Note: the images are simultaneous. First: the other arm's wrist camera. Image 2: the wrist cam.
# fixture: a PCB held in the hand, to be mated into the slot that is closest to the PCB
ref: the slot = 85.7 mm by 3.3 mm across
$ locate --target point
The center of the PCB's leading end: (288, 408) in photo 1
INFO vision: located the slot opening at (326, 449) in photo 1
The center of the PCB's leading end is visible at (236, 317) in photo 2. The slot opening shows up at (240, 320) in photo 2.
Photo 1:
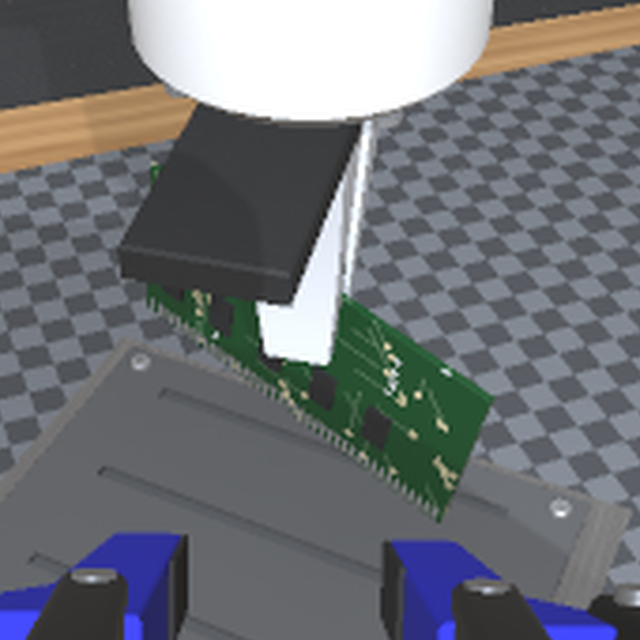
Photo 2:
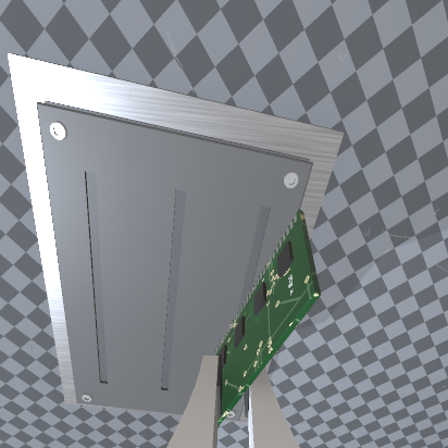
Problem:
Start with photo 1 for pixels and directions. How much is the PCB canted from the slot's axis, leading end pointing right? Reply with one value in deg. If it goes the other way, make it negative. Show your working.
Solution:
Leading end at (288, 408)
10 mm back along its center line: (293, 378)
If it were straight, that would be at (288, 374)
The difference has a component of 5.6 px right
At about 4.75 px/mm, that's 5.6 / 4.75 = 1.2 mm
Its back end leans asin(1.2 / 10) = 7° that way, so its leading end points left
So: -7

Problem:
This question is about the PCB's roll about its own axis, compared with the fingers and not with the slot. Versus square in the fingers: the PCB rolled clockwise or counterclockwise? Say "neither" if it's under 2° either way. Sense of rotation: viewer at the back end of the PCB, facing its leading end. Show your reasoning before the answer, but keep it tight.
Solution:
Across its leading end, its midline runs from (155, 309) to (433, 516)
Square in the fingers, that would run from (113, 356) to (465, 460)
So it's rolled about 25° clockwise
So: clockwise

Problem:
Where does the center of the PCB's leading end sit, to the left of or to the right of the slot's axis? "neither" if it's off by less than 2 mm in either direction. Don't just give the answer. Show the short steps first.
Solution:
Leading end at (288, 408), slot at (326, 449)
Gap along the axis ≈ 12.7 mm
Pushed straight in, it lands at (287, 448)
Its miss has a component of 39.1 px left
Scale that way ≈ 4.43 px/mm
Offset = 39.1 / 4.43 = 8.8 mm
So: left

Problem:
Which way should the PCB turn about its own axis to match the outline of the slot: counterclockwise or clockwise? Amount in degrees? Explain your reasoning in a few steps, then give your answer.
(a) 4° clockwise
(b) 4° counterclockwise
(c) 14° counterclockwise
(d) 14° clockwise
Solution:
Across its leading end, its midline runs from (155, 309) to (433, 516)
Matched to the slot, that would run from (128, 334) to (456, 486)
So it's rolled about 14° clockwise
So: c

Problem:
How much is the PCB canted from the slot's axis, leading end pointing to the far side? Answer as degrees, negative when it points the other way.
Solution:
+6

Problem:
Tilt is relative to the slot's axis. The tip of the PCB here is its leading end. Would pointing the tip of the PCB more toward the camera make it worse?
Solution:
No
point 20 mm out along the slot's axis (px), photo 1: (329, 385)
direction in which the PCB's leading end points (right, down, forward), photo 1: [-0.11, 0.55, 0.83]
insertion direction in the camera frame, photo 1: [0.00, 0.63, 0.77]
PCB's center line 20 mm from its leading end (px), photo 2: (234, 356)
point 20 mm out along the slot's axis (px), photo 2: (242, 349)
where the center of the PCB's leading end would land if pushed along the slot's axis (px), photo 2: (235, 300)
